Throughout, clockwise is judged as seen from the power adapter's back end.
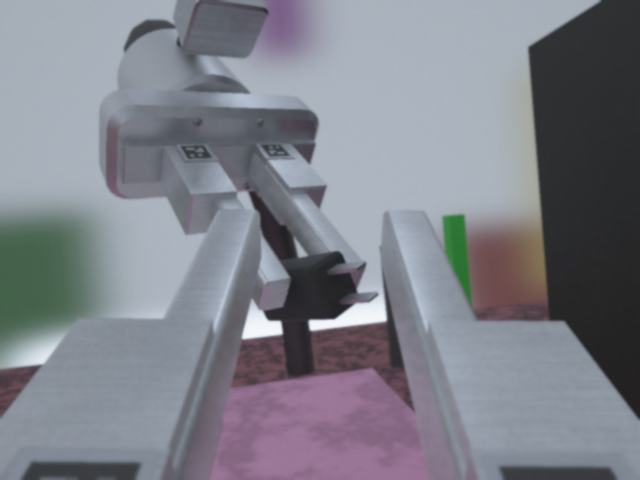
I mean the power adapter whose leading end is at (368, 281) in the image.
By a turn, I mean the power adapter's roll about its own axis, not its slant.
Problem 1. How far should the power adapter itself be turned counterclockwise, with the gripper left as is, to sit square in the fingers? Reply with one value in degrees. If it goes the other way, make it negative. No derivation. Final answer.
17
